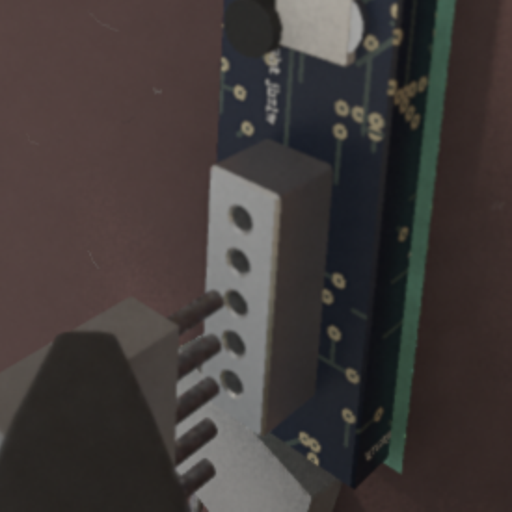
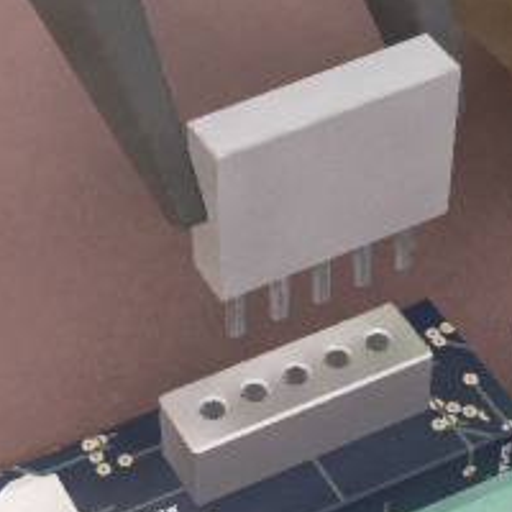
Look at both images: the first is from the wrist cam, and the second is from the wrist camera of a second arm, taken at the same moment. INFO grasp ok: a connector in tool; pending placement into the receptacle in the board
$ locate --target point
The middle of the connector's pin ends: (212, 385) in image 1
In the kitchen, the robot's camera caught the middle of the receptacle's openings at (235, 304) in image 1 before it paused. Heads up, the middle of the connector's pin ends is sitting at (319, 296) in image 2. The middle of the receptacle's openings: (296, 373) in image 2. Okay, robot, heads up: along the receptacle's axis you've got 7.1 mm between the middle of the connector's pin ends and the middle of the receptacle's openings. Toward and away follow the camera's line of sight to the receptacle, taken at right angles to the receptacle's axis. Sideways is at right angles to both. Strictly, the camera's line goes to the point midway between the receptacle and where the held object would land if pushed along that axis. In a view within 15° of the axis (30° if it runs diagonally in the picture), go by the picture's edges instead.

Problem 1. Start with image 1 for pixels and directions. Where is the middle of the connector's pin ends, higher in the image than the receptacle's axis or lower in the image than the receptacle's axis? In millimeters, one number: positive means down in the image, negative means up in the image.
5.2

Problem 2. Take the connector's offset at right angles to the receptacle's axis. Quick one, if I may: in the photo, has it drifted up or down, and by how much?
Down, 5.2 mm

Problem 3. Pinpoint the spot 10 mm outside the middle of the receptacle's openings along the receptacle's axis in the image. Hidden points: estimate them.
(171, 346)

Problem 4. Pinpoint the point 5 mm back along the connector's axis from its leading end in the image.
(178, 410)

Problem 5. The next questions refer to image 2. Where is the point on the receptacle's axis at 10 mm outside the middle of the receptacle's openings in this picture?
(296, 311)

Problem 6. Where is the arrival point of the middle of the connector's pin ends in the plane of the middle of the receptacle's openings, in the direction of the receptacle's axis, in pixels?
(318, 340)

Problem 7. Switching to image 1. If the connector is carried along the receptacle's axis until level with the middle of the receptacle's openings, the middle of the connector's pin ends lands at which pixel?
(256, 353)
